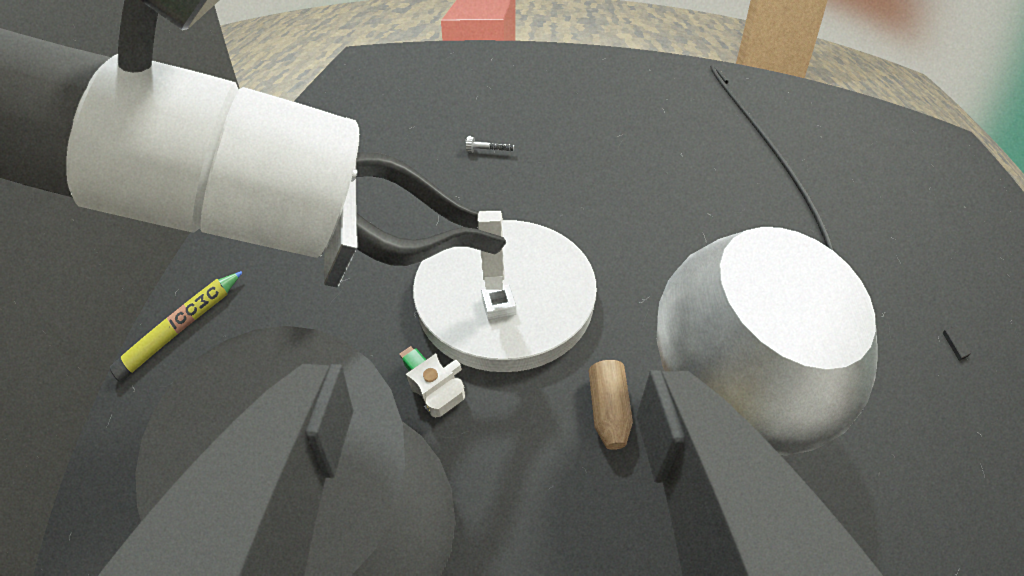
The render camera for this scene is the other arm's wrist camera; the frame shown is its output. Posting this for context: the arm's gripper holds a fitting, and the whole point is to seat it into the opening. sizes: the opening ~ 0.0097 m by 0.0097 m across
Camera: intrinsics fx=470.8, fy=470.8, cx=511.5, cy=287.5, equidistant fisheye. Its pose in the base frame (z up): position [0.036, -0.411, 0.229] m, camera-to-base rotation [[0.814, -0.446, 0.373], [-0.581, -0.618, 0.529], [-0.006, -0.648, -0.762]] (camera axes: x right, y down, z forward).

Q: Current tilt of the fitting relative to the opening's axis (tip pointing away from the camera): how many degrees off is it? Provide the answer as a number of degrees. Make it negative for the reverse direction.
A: -4
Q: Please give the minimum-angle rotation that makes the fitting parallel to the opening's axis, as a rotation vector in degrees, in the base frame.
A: [4, -1, 0]
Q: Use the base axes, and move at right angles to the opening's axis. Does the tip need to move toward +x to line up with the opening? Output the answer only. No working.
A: Yes
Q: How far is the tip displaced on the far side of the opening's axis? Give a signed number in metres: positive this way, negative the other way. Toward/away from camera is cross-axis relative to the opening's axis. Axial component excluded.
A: 0.000
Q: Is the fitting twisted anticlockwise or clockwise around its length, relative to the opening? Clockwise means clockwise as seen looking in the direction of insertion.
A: Clockwise
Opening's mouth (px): (498, 297)
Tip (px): (494, 284)
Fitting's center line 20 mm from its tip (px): (492, 256)
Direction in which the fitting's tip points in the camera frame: [0.03, 0.70, 0.71]
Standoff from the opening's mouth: 0.012 m
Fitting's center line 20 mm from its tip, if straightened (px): (493, 258)
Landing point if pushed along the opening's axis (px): (495, 298)
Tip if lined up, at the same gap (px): (497, 283)
